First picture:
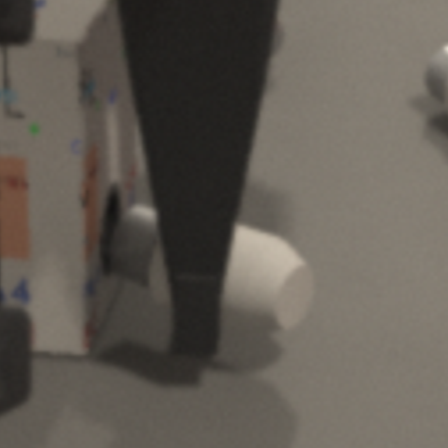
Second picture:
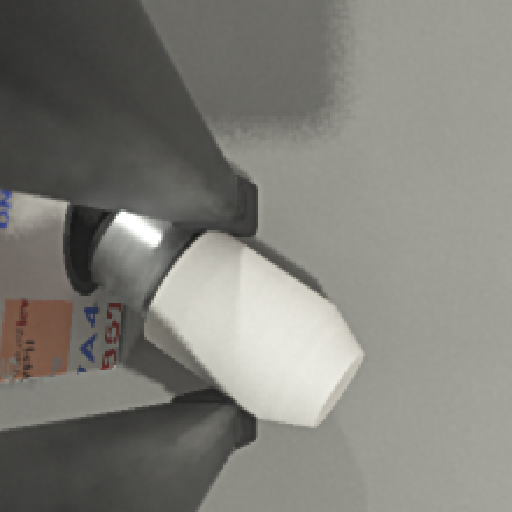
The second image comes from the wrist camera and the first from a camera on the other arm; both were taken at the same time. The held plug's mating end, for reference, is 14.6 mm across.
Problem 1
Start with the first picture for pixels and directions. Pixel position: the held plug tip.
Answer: x=123, y=239

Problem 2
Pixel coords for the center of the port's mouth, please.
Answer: x=111, y=229

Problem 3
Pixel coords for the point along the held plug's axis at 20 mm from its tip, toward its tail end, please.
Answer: x=205, y=267

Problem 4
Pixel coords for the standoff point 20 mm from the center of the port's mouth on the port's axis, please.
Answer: x=212, y=237

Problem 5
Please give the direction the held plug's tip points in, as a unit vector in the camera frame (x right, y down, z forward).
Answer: [-0.86, -0.24, 0.45]

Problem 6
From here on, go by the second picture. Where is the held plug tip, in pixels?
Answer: x=111, y=232

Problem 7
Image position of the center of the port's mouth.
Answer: x=91, y=230

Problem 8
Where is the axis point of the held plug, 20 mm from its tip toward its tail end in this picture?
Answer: x=218, y=308

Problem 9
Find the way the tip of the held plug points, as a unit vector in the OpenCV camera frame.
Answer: [-0.84, -0.54, 0.05]

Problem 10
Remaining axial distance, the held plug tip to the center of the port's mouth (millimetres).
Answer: 2.5 mm

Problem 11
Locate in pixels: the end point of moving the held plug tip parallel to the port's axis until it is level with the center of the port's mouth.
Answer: x=96, y=231

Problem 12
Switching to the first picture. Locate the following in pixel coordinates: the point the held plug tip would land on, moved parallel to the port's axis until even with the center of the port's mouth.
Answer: x=111, y=238

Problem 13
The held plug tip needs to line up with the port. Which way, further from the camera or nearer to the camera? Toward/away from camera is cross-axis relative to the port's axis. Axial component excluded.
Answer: nearer

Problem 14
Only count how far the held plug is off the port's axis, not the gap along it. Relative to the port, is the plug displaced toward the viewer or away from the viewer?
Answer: Away from the viewer

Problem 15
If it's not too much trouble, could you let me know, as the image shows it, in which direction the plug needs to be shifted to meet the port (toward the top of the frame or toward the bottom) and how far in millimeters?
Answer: Toward the top of the frame, 1.7 mm

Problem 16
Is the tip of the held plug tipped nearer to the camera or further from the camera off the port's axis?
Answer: further

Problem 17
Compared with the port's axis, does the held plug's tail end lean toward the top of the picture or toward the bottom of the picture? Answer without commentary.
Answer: down

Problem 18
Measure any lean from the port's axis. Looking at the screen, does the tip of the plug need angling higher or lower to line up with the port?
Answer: Lower
